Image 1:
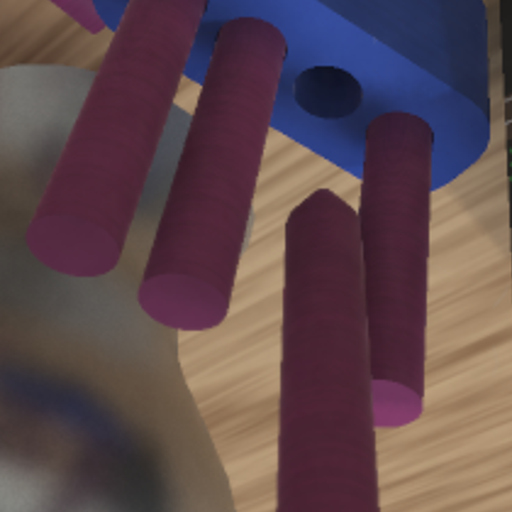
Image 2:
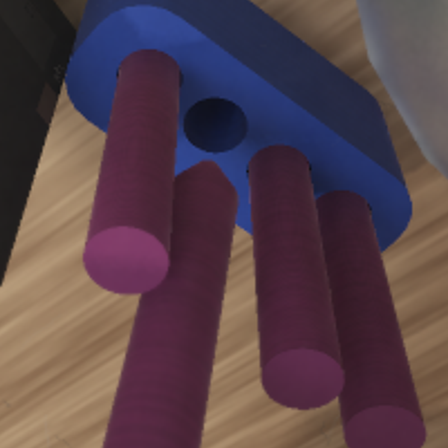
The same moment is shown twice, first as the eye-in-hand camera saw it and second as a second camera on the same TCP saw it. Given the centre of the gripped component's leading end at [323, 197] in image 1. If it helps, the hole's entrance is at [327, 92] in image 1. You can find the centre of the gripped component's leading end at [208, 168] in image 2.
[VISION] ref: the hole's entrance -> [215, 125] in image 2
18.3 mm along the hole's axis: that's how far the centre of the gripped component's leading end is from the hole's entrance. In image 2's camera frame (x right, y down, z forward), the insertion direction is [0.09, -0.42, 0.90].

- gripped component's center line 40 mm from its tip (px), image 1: [326, 437]
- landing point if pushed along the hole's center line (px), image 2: [208, 106]
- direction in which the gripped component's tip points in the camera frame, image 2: [0.21, -0.53, 0.82]
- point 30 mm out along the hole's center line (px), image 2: [215, 236]
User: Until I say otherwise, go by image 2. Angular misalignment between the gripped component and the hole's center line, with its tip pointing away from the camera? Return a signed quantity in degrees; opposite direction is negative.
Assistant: -7.3
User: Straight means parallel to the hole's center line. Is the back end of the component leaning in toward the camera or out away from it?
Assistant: away
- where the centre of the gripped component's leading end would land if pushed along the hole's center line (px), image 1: [335, 110]
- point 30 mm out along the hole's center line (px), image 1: [303, 244]
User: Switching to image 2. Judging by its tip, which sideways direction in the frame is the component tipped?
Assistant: Right
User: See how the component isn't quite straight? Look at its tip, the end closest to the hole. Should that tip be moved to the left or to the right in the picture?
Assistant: Left
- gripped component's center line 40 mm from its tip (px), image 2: [162, 395]
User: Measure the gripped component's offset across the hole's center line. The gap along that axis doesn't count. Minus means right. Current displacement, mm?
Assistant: 1.1 mm
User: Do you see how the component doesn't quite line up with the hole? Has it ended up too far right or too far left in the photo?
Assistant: It's ended up too far left.
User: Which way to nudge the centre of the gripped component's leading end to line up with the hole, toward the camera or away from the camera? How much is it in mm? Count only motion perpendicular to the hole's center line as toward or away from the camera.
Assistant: away, 3.7 mm
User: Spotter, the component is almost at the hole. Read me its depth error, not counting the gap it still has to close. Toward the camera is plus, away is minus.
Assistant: +3.7 mm
